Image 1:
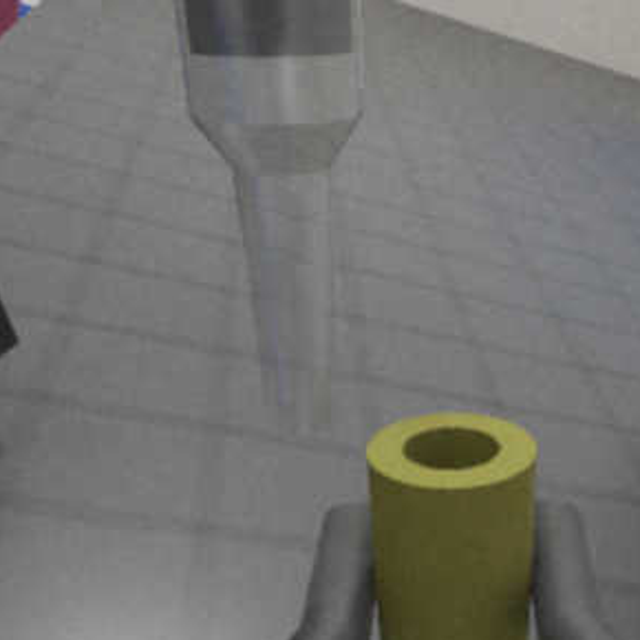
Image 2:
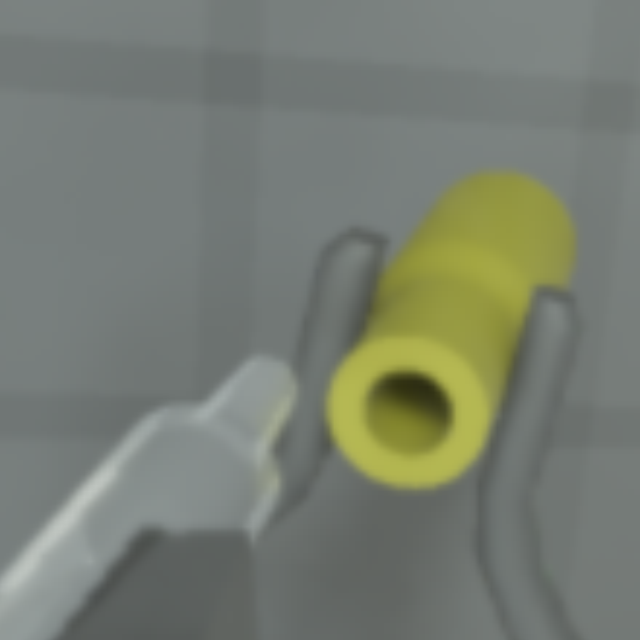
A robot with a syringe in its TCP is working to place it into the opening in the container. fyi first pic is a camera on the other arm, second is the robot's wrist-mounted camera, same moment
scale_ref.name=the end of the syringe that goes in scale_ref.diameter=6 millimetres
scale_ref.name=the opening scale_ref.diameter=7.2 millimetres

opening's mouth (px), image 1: (451, 447)
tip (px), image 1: (302, 419)
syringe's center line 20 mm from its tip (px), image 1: (277, 111)
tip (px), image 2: (266, 387)
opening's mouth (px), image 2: (408, 412)
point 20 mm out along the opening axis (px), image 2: (356, 507)
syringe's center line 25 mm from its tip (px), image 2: (178, 505)
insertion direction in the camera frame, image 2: [0.00, -0.35, 0.94]
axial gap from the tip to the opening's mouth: 3 mm
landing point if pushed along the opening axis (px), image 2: (274, 377)
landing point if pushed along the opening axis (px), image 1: (306, 451)
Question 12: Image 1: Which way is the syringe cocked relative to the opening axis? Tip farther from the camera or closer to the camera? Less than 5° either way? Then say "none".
none
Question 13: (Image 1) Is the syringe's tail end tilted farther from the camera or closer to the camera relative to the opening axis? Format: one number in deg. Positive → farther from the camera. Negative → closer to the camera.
1
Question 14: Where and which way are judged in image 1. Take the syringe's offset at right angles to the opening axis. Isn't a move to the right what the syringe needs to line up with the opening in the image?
Yes
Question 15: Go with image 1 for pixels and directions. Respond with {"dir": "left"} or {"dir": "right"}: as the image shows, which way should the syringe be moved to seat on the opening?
{"dir": "right"}
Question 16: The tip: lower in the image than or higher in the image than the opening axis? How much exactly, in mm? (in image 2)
higher, 3 mm
